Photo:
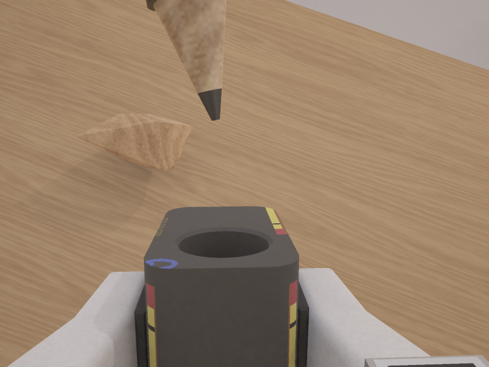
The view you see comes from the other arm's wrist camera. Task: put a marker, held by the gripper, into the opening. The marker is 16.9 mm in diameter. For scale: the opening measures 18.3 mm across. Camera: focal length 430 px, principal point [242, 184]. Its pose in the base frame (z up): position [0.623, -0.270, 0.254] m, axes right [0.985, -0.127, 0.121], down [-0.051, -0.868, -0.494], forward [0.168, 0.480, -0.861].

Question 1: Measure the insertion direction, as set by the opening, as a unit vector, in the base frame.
[-0.02, -0.77, -0.64]
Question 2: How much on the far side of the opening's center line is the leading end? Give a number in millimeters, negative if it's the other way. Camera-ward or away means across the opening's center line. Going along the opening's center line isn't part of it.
6
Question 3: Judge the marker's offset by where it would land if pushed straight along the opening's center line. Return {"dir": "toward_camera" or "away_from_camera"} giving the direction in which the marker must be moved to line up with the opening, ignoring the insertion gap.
{"dir": "toward_camera"}
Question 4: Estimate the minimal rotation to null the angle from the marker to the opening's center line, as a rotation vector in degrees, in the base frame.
[2, 7, -9]
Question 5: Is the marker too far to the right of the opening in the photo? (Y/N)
N
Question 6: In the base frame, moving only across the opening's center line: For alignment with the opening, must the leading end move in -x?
No
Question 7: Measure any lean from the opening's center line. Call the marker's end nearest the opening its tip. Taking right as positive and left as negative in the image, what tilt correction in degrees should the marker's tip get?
-11.5°
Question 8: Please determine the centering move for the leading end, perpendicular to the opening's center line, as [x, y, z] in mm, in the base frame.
[0.7, -3.8, 4.5]
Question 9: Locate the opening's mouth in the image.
[223, 240]
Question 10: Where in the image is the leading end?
[215, 120]
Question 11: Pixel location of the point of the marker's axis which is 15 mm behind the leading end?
[199, 45]
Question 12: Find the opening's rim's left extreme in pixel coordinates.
[178, 241]
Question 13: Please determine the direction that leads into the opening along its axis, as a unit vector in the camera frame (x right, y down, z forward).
[0.00, 0.98, 0.18]
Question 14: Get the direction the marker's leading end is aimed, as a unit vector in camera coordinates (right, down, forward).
[0.20, 0.96, 0.18]
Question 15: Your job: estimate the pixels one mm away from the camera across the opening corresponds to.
1.5
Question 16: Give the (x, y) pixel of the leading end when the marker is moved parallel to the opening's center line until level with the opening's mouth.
[217, 232]
